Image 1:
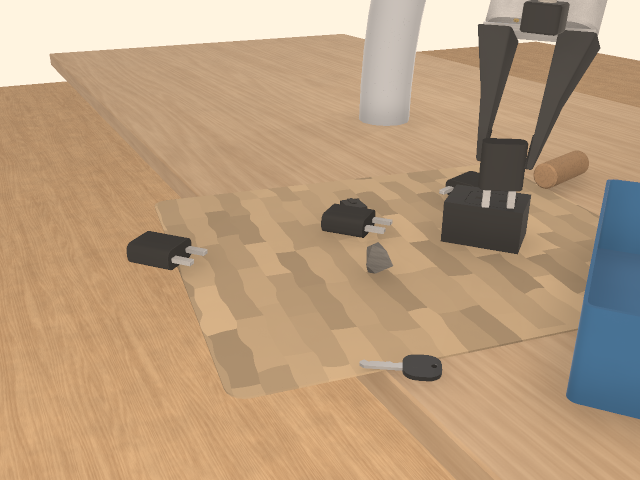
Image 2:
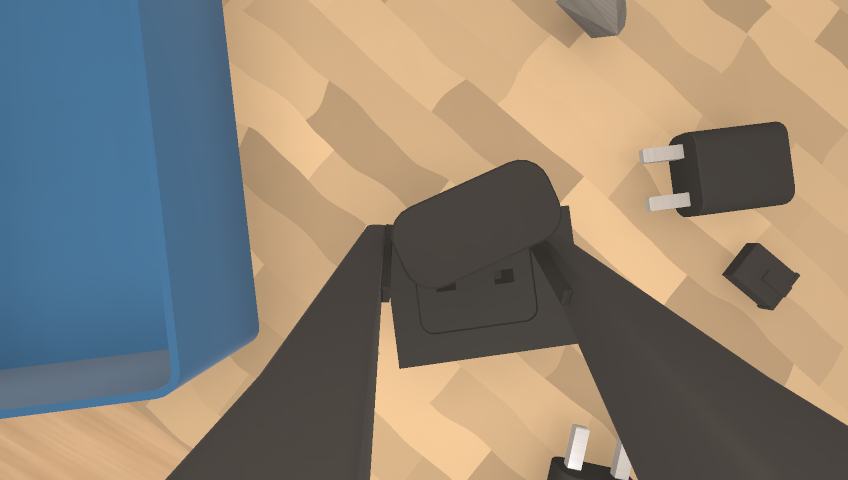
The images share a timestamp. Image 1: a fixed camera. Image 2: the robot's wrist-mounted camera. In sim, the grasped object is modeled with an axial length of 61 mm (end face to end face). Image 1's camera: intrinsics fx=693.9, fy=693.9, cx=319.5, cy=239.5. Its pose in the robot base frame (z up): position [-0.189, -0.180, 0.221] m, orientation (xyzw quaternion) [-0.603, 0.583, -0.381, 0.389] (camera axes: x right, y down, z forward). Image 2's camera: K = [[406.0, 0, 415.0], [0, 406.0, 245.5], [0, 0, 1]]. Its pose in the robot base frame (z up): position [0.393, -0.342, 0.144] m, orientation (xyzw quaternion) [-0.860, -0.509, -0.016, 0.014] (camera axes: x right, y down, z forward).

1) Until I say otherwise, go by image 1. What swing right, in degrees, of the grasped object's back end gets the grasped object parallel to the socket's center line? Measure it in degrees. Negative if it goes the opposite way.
0.0

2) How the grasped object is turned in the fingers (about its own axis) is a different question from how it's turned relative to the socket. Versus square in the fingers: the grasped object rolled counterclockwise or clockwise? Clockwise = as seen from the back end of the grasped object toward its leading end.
counterclockwise

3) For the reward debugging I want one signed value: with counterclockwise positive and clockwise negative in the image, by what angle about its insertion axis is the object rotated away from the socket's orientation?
17.2°

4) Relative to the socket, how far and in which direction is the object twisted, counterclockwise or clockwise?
It's twisted 17.2° counterclockwise.

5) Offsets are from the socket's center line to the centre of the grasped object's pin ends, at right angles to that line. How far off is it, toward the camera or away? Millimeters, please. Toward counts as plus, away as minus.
+19.4 mm

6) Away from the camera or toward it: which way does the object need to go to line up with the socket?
away
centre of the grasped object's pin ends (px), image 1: (497, 207)
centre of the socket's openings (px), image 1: (491, 199)
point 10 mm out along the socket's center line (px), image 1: (492, 189)
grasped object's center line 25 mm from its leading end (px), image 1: (500, 181)
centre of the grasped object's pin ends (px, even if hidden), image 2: (445, 234)
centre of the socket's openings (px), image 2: (474, 280)
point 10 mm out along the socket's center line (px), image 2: (480, 282)
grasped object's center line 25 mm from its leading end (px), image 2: (454, 231)
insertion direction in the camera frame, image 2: [-0.04, 0.01, 1.00]
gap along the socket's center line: 0.2 mm
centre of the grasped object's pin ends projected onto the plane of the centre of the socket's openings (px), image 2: (445, 234)
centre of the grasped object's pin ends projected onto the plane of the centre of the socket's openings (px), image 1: (497, 207)
